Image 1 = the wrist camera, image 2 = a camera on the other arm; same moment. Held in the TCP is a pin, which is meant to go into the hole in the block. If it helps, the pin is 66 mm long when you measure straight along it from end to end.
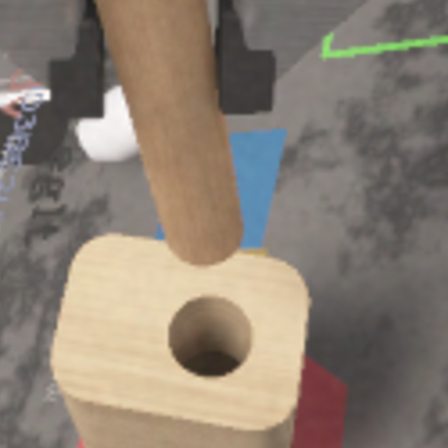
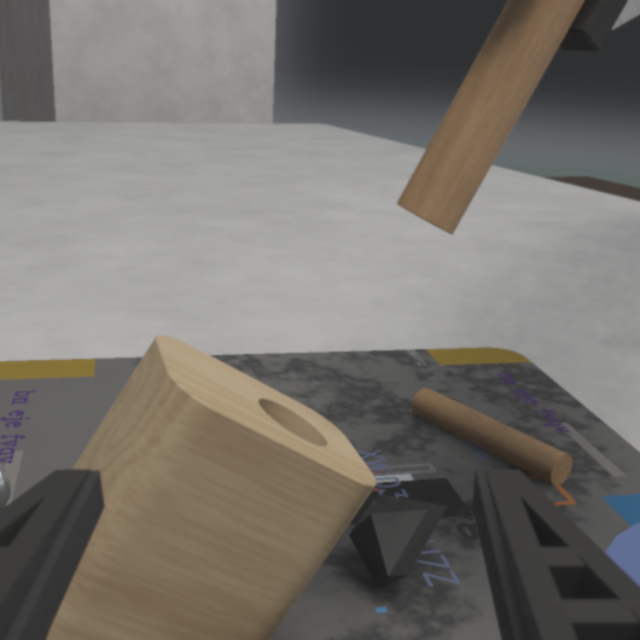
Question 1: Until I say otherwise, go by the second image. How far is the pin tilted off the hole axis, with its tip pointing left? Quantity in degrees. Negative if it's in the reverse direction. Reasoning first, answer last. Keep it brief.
Tip at (424,219)
30 mm back along its center line: (513,59)
If it were straight, that would be at (525,67)
The difference has a component of 14.4 px left
At about 6.01 px/mm, that's 14.4 / 6.01 = 2.4 mm
Its tail end leans asin(2.4 / 30) = 5° that way, so its tip points right
Answer: -5
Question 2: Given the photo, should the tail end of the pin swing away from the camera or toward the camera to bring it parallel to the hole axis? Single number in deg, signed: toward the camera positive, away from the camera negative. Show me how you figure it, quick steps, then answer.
Tip at (424,219)
30 mm back along its center line: (513,59)
If it were straight, that would be at (525,67)
The difference has a component of 1.0 px toward the camera
At about 1.56 px/mm, that's 1.0 / 1.56 = 0.6 mm
Its tail end leans asin(0.6 / 30) = 1° that way, so its tip points away from the camera
Answer: -1
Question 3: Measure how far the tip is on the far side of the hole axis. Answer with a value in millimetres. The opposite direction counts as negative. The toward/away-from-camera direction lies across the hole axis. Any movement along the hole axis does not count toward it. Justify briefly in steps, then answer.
The second image: tip at (424,219), hole at (293,422)
The first image: tip at (204,230), hole at (210,336)
Let g be the gap along the axis, d the offset away from the second image's camera, and s the offset to the right in the second image
s ≈ -0.5 mm
In the second image it looks 41.0 mm out along the axis: 0.97 g + 0.22 d = 41.0
In the first image it looks 14.4 mm out along the axis: 0.33 g + 0.75 d - 0.58 s = 14.4
Solving: g = 42.2 mm, d = 0.2 mm
Answer: 0.2
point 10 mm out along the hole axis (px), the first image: (209,315)
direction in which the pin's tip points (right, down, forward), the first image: [0.18, 0.54, 0.82]
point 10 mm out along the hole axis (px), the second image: (324,375)
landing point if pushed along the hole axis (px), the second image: (291,419)
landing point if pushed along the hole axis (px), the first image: (209,331)
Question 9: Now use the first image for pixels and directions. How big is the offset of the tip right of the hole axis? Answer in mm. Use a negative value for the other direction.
-0.1
